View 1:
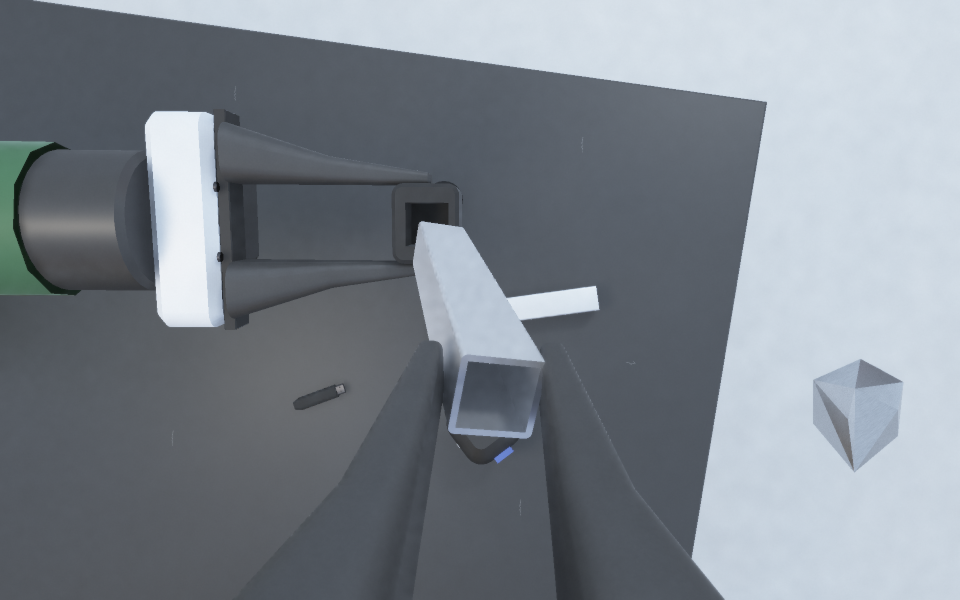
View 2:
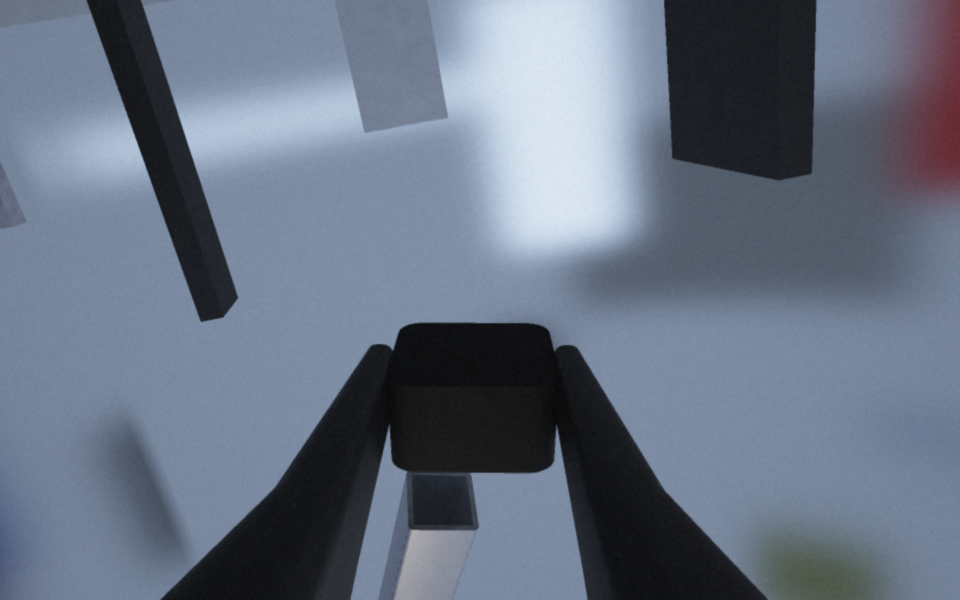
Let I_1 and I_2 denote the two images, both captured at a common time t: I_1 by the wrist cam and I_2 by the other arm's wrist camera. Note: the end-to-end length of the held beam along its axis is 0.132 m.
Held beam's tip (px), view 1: (438, 246)
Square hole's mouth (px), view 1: (427, 224)
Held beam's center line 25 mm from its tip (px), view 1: (444, 263)
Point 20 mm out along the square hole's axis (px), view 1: (421, 225)
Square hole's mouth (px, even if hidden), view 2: (472, 433)
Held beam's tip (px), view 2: (441, 499)
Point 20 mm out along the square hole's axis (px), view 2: (472, 495)
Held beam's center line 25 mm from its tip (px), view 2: (427, 548)
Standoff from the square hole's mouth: 28.9 mm
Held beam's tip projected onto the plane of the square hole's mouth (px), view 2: (439, 414)
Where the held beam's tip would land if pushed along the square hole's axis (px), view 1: (444, 243)
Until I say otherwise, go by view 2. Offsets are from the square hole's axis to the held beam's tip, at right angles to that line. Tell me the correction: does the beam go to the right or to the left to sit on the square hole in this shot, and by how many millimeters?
To the right, 8.7 millimeters
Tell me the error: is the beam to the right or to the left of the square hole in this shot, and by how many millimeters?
To the left, 8.7 millimeters
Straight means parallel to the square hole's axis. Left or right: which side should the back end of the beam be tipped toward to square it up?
Right
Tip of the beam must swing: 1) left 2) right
1
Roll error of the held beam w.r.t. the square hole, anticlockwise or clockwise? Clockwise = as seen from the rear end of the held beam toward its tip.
Clockwise
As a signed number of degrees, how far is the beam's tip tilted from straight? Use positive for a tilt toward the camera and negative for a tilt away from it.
+12°
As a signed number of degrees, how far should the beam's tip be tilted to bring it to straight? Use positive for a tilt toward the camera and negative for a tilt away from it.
-12°
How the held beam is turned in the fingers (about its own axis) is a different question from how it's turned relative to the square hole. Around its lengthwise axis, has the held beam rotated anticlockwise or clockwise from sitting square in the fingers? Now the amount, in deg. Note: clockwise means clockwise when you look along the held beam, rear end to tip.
11 deg clockwise
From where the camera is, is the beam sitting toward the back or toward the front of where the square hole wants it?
back
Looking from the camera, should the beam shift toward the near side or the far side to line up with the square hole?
Near side
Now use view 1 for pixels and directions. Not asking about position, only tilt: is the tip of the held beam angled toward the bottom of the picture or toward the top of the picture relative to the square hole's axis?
Up
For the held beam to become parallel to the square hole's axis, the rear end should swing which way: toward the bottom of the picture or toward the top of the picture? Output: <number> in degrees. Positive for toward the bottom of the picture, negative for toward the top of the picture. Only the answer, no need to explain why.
-12
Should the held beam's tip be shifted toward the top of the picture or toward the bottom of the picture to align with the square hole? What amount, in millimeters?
9.2 mm up
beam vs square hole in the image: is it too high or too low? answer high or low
low
